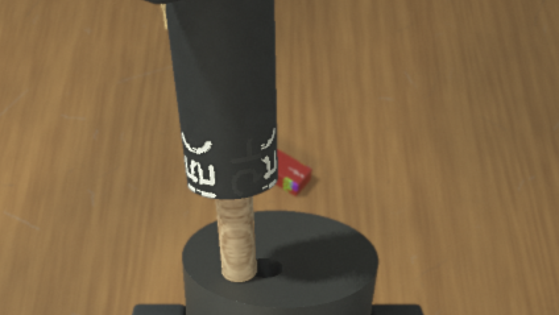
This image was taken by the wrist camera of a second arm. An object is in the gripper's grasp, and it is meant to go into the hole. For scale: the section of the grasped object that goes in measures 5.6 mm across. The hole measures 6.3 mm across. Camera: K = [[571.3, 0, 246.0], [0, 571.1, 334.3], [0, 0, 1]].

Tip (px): (239, 272)
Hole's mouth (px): (264, 267)
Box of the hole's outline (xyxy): [245, 258, 283, 277]
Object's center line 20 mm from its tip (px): (230, 152)
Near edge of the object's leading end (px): (239, 282)
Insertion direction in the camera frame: [0.00, 0.80, 0.61]
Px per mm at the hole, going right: 6.1
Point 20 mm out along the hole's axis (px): (266, 147)
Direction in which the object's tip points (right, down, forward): [0.05, 0.77, 0.63]
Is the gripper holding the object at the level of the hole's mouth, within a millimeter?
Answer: Yes
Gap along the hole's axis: 0 mm
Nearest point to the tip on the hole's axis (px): (264, 266)
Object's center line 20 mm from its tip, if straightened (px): (238, 150)
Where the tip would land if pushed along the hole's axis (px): (239, 274)
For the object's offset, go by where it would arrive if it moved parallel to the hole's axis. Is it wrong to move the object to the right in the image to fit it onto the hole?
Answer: No
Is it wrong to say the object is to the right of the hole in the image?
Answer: Yes
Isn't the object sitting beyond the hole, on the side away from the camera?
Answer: No
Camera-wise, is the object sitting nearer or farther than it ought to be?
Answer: nearer
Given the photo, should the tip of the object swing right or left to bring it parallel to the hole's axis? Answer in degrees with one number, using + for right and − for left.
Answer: -3
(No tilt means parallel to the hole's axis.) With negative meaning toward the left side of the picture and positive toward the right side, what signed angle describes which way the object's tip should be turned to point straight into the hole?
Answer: -3°
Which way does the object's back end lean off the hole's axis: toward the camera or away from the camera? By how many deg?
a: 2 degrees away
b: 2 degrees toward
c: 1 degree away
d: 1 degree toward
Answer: b
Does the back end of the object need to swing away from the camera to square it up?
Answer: Yes
